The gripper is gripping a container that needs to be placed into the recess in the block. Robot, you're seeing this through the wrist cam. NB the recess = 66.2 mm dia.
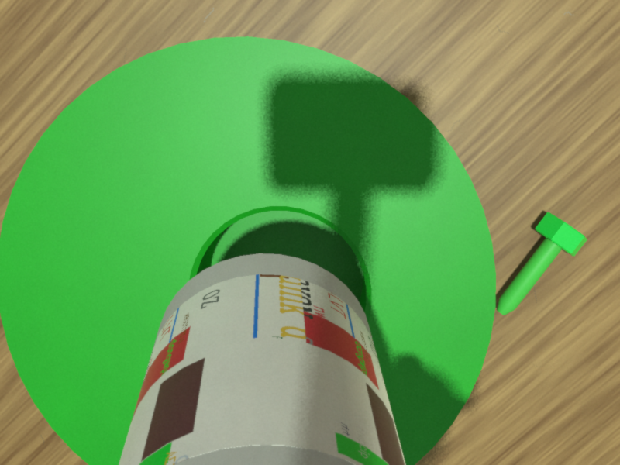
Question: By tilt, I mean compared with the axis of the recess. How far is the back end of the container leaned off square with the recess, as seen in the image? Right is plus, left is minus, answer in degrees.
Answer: 9°
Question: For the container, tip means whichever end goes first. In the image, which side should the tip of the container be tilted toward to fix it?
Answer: Right
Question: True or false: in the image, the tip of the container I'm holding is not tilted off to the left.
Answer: False
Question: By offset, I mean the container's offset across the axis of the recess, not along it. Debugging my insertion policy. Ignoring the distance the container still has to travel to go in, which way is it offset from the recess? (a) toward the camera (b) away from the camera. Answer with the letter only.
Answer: b
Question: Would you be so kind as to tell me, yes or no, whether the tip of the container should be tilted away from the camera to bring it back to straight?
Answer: Yes
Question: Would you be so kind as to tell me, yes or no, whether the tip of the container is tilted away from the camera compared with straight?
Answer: No
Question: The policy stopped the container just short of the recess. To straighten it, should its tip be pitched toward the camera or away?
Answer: Its tip should be pitched away from the camera.
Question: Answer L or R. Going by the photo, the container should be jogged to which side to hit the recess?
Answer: L
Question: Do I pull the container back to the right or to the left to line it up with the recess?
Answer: left
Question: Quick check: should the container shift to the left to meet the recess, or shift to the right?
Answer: It should shift to the left.
